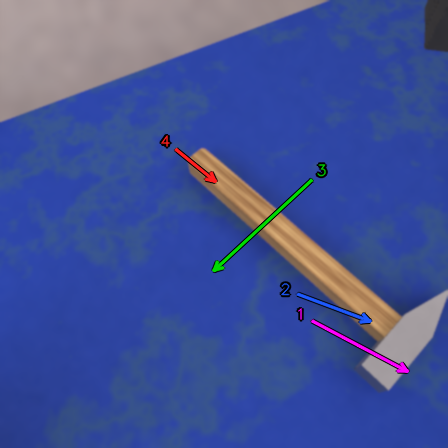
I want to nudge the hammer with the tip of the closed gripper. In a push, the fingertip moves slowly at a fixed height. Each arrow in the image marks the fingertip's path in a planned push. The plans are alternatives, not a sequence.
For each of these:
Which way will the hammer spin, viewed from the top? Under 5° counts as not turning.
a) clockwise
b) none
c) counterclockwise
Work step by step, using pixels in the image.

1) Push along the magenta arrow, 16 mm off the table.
Center of mass: (383, 326)
Path: (312, 321) to (407, 371)
Looking along the push, its line passes 21 mm right of the center of mass.
Pushing on the right turns it counterclockwise.
Answer: c

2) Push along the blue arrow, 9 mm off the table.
Center of mass: (383, 326)
Path: (298, 294) to (369, 321)
Looking along the push, its line passes 1 mm left of the center of mass.
The fingertip meets that side 66° from head-on, so it slides along it, and the force ends up left of the center of mass.
That turns it clockwise.
Answer: a
